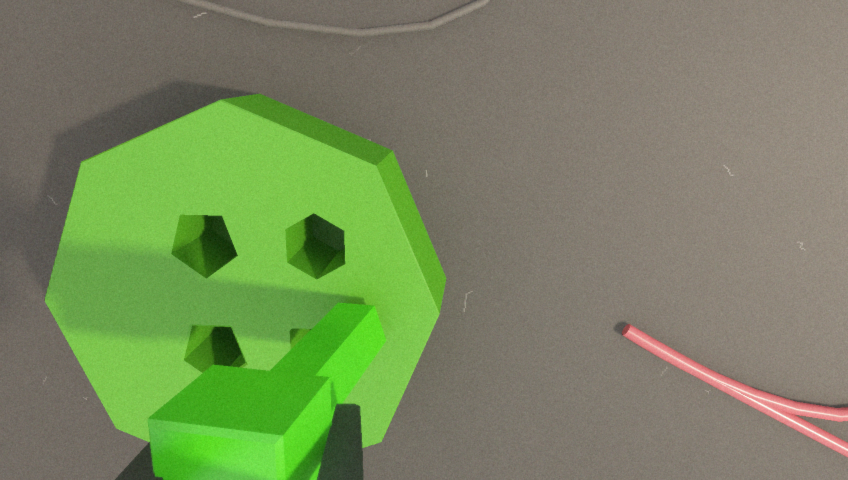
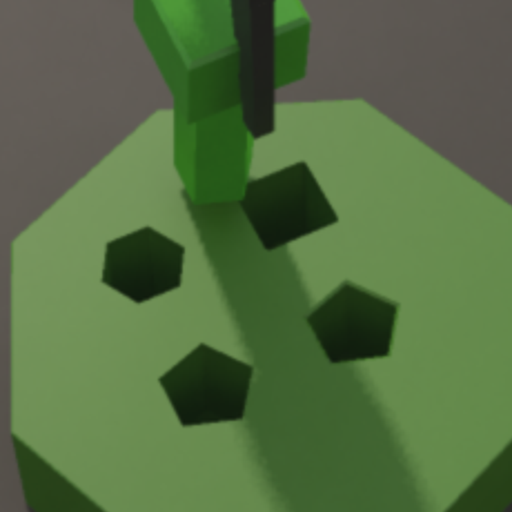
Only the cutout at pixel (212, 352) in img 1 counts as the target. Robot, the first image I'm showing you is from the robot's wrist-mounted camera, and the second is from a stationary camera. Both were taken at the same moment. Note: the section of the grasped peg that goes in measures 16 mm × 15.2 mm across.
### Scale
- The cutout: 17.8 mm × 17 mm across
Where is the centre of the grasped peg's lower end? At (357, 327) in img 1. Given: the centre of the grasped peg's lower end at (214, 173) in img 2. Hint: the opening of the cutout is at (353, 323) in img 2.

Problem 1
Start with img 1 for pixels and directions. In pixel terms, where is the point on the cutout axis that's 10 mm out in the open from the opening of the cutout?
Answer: (197, 368)
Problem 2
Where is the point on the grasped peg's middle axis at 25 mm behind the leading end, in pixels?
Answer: (323, 368)
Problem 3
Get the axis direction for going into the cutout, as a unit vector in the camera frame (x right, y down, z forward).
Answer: [0.09, -0.26, 0.96]
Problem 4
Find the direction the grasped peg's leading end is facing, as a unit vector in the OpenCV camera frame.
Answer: [0.22, -0.25, 0.94]
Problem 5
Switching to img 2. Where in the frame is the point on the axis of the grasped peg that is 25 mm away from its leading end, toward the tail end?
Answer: (216, 115)
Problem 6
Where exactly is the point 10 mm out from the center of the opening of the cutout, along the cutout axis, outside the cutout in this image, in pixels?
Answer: (354, 297)
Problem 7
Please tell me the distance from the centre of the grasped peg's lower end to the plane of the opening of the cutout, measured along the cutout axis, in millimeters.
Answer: 3
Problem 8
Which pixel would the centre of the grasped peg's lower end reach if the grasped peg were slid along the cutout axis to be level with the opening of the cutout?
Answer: (215, 181)
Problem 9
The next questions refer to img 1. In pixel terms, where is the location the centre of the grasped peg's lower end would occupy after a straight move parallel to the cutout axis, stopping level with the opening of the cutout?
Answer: (360, 323)
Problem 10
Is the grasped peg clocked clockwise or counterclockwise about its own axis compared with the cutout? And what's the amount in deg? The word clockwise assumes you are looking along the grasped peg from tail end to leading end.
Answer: 0°
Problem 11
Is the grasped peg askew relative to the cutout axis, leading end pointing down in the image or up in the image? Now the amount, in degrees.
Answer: 0°
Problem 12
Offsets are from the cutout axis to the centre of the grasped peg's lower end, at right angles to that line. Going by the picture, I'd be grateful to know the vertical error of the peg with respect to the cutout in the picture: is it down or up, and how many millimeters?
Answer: Up, 10 mm
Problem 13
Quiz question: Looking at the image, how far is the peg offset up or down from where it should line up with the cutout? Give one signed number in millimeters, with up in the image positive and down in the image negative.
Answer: +10 mm
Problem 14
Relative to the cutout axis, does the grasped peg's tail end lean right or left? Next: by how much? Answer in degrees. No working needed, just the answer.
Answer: 7° left
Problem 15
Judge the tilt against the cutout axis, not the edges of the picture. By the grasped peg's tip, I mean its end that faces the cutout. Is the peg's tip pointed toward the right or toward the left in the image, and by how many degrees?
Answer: Toward the right, 7°
